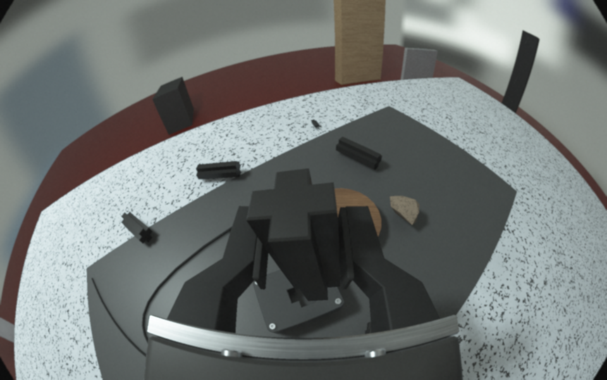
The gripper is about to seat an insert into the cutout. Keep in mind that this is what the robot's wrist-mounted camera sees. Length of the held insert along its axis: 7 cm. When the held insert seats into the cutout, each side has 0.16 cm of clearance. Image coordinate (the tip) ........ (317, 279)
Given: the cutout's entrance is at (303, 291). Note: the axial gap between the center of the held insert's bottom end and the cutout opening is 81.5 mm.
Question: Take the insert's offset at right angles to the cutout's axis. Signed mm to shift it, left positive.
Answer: 13.6 mm
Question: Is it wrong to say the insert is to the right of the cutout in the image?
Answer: No
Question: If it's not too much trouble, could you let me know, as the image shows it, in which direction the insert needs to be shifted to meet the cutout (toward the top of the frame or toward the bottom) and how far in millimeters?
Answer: Toward the top of the frame, 14.3 mm
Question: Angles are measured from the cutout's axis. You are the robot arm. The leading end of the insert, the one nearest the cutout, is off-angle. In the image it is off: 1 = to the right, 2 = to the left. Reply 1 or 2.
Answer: 1
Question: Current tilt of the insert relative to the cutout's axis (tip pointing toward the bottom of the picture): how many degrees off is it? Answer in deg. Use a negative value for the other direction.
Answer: 0
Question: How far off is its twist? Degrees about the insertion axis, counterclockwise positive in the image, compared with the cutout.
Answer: -21
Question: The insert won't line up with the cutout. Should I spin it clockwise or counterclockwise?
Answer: Spin it 21° counterclockwise.
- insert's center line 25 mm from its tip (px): (311, 262)
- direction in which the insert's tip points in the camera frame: [0.16, 0.65, 0.74]
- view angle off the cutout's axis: 15°
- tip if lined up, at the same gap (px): (293, 256)
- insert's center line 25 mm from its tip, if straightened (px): (316, 262)
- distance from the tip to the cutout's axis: 19.7 mm
